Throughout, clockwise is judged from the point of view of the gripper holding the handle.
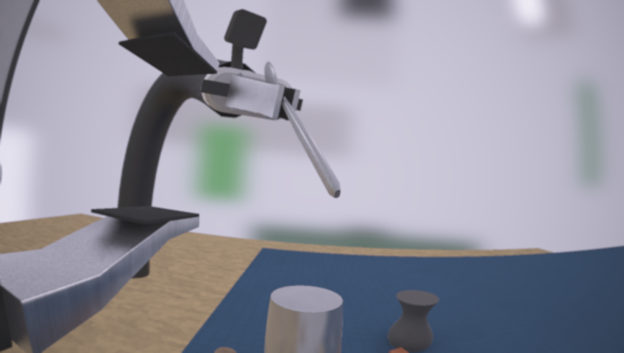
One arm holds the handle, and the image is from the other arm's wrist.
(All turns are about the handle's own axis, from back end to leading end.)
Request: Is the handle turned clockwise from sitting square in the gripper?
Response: Yes
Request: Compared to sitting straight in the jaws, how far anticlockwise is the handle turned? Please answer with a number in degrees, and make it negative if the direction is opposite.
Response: -19.8
